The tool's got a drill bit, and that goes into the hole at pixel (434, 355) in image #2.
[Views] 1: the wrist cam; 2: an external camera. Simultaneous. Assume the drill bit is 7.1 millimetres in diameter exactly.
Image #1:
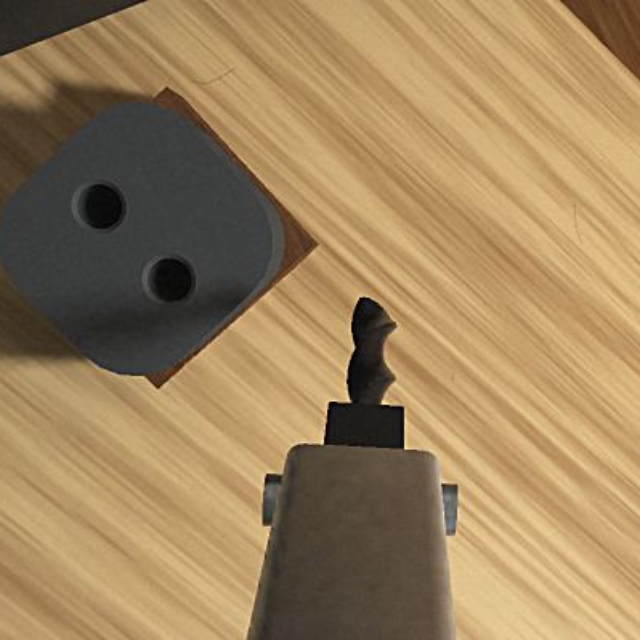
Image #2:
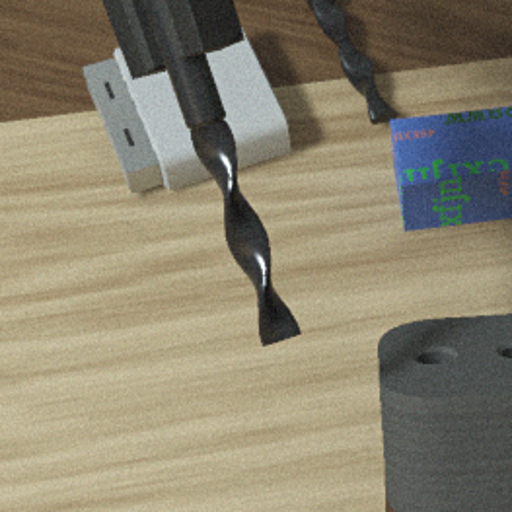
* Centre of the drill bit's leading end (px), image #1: (375, 313)
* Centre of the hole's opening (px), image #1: (168, 280)
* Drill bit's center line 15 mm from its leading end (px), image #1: (372, 355)
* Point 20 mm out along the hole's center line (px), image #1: (146, 284)
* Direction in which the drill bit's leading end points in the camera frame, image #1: [-0.05, -0.51, 0.86]
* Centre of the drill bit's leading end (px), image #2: (282, 340)
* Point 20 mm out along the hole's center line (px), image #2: (428, 256)
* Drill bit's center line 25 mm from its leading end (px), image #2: (235, 203)
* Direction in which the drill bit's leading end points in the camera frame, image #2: [0.30, 0.95, 0.12]
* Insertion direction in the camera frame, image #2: [0.02, 0.94, 0.35]
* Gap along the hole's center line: 14 mm
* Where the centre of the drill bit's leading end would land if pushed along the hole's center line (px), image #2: (288, 412)
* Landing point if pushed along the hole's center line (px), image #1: (376, 308)

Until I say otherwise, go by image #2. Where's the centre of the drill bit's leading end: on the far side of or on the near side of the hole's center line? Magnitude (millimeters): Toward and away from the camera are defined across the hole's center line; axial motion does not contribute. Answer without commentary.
21 mm to the near side

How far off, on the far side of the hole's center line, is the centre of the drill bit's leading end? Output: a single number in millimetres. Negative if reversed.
-21

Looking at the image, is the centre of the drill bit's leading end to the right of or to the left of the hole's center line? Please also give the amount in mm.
27 mm left

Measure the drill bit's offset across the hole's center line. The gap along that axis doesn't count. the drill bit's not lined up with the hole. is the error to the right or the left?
to the left

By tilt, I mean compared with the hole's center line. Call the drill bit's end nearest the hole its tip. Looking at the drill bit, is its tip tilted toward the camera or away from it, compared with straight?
toward

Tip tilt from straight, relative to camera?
15.7° toward the camera.

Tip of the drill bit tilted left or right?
Right

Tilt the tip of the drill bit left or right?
Left
